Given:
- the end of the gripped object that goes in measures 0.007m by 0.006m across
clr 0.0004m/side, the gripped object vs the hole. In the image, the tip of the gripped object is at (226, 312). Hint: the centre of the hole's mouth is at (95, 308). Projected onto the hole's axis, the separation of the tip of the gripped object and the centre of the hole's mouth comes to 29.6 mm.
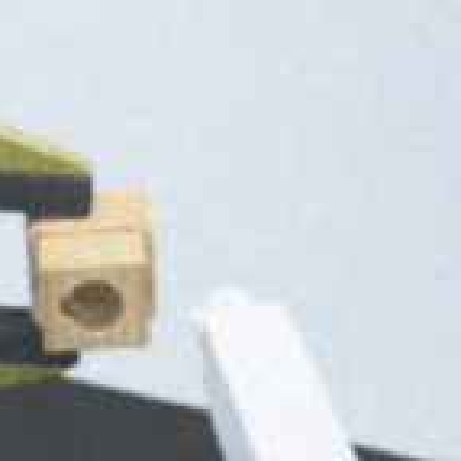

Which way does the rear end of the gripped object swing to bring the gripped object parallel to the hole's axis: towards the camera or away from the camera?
towards
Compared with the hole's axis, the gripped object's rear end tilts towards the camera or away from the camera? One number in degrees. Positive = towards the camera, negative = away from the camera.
-4
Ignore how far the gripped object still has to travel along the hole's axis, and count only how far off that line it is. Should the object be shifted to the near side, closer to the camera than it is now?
No
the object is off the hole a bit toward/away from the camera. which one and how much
toward, 9 mm
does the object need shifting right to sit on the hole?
no
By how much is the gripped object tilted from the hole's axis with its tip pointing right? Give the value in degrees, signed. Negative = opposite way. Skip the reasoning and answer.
-5
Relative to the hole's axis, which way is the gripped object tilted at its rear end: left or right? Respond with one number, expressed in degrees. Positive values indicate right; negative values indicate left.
5
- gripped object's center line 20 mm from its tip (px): (262, 398)
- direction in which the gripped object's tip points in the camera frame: [-0.19, -0.61, 0.77]
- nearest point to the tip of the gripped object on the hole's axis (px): (105, 410)
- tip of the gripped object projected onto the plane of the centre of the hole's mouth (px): (203, 218)
